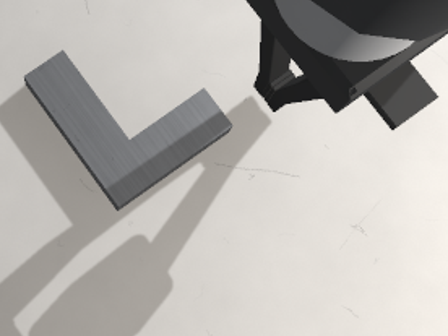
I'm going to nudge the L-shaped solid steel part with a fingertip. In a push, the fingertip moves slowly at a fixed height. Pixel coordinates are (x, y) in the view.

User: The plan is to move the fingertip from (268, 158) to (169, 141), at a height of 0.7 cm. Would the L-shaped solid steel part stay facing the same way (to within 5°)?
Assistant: No
